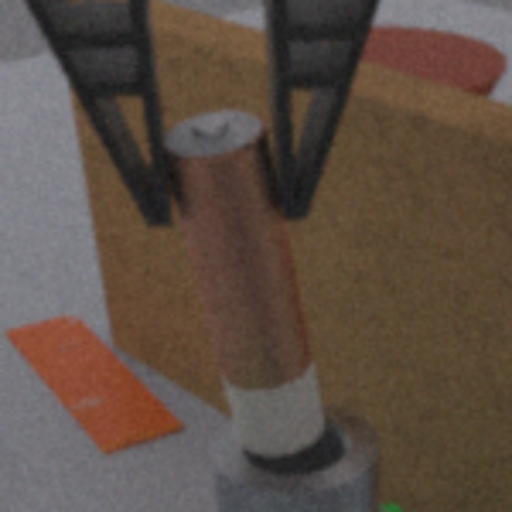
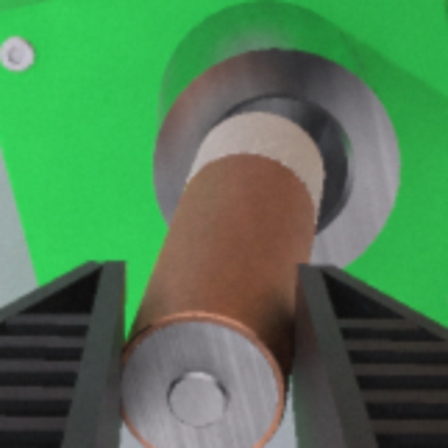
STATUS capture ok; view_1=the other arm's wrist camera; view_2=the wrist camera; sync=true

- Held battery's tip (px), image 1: x=282, y=429
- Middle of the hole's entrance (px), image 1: x=296, y=444
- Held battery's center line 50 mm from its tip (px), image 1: x=212, y=132
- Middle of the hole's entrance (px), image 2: x=277, y=170
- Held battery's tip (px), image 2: x=259, y=172
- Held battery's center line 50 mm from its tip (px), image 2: x=199, y=393
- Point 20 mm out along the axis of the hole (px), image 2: x=286, y=224
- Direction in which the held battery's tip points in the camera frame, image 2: [0.06, -0.36, 0.93]
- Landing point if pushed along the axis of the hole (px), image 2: x=258, y=165
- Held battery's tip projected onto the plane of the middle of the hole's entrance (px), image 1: x=283, y=444

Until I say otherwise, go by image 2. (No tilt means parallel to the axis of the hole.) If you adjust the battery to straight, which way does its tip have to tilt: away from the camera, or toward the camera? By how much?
Away from the camera, 4.1 degrees

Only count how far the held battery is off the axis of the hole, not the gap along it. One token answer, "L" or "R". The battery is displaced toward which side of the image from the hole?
L

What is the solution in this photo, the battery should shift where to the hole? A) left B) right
B

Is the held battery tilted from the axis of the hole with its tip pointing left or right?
Right

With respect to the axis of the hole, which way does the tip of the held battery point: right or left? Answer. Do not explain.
Right

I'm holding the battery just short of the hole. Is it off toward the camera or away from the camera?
It's off toward the camera.

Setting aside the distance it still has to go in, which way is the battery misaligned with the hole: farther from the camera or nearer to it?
Nearer
